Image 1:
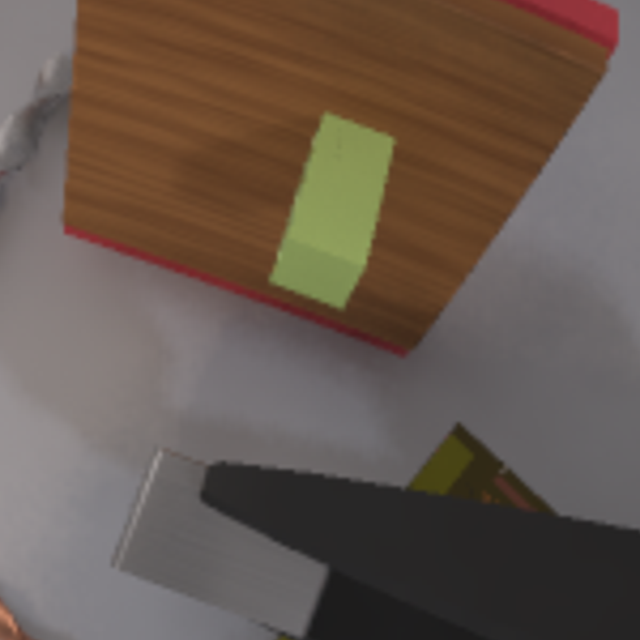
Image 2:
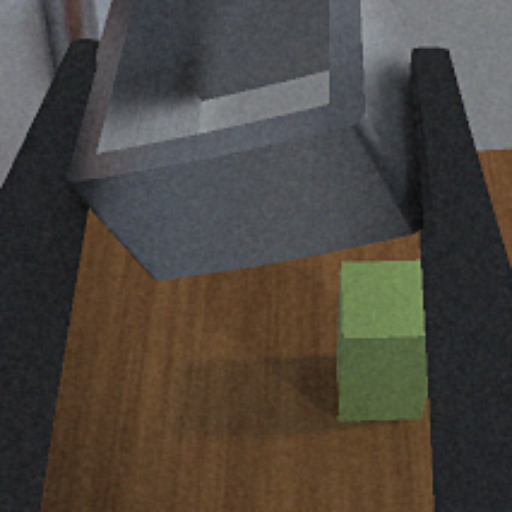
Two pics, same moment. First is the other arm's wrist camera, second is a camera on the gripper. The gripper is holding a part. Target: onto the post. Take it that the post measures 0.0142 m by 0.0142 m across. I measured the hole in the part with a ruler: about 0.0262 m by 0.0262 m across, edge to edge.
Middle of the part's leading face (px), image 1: [243, 483]
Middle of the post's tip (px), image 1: [315, 274]
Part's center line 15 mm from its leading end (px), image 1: [212, 564]
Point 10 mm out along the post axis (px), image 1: [302, 319]
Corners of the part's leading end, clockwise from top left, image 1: [154, 445], [352, 519], [314, 513], [151, 452]
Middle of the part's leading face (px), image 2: [286, 153]
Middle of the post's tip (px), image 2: [389, 298]
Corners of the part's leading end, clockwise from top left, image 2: [181, 88], [406, 29], [427, 232], [149, 283]
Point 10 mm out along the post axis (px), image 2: [394, 263]
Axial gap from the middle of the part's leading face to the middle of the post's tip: 35.9 mm
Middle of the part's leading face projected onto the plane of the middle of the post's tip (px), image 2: [289, 299]
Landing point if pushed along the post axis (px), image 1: [295, 316]
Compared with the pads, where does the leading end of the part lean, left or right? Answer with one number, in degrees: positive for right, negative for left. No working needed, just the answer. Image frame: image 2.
+21
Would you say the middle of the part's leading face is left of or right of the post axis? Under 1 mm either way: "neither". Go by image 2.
Left
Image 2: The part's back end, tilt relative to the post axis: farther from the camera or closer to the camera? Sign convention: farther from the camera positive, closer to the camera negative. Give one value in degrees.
-1
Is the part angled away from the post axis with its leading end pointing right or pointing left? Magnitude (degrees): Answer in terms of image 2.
21° right
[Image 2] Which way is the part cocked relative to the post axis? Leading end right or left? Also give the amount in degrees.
21° right
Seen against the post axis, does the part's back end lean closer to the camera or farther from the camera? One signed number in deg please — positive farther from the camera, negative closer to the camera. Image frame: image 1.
+21
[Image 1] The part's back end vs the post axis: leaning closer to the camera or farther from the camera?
Farther
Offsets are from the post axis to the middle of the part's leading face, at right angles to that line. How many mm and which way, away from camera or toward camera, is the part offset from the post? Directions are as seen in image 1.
14.8 mm away from the camera.
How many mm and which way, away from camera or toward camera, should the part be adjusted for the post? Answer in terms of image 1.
14.8 mm toward the camera.
